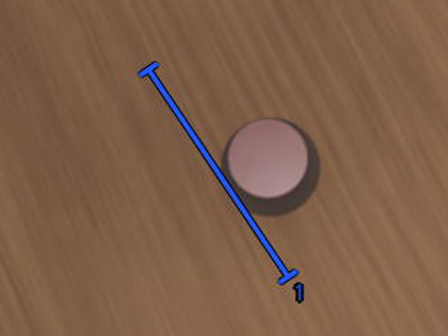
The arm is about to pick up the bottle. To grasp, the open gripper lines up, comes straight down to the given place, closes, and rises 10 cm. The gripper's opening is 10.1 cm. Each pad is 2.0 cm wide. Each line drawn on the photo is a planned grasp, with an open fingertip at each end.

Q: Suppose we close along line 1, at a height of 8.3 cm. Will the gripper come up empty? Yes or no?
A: Yes
